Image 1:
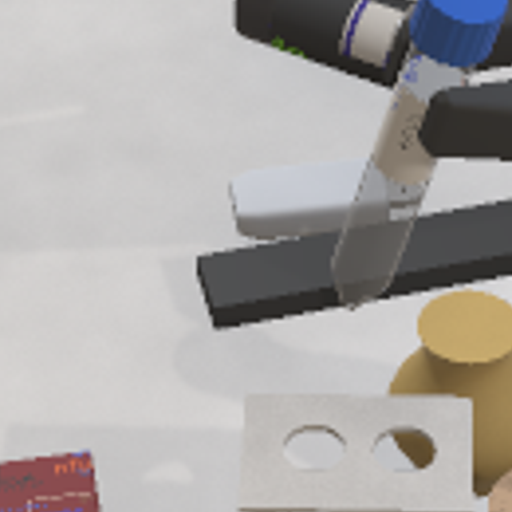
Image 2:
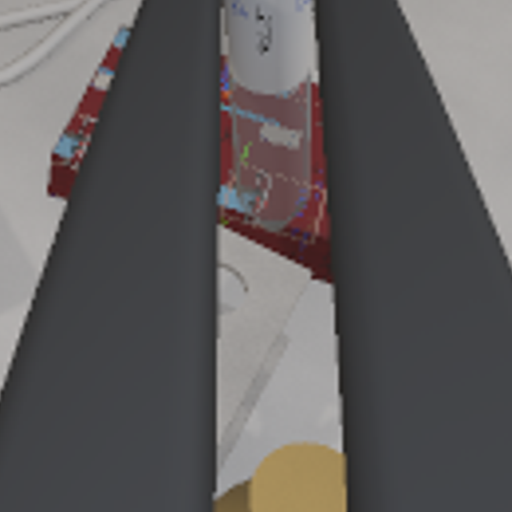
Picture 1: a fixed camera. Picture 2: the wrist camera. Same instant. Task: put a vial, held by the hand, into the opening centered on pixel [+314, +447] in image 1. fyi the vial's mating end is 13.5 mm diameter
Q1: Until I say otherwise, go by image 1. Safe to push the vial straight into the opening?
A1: No. Swing the vial's top 14 degrees left and 8 degrees away from the camera, pivoting on its tip. Shift the vial 8.3 mm left and 9.6 mm toward the camera. Then push it straight in.

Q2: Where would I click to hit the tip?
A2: x=348, y=305

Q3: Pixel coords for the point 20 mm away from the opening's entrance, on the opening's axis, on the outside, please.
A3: x=312, y=384

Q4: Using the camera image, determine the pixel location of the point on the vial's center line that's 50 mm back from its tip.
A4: x=404, y=156

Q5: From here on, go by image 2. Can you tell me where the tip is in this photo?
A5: x=273, y=224

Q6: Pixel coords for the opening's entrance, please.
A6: x=215, y=287

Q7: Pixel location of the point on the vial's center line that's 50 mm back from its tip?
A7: x=269, y=56

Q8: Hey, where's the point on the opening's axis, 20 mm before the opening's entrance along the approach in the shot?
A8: x=231, y=225

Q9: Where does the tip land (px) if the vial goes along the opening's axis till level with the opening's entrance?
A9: x=240, y=334

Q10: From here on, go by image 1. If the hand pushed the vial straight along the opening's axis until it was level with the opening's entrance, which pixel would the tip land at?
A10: x=350, y=416

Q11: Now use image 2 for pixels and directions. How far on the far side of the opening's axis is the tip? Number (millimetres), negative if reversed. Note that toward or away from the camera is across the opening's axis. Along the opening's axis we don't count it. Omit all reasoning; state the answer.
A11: -9.9

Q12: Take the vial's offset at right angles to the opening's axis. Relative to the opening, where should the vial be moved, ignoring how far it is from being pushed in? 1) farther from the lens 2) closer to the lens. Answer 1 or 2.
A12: 1

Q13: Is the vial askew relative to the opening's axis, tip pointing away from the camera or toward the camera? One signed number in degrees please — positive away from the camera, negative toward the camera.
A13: +12
